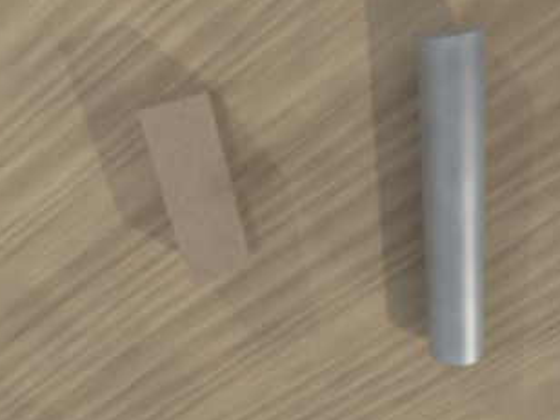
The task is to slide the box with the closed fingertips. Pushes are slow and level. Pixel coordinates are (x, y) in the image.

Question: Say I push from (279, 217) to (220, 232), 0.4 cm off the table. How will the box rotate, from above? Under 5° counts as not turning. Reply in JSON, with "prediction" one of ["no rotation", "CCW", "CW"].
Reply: {"prediction": "CW"}
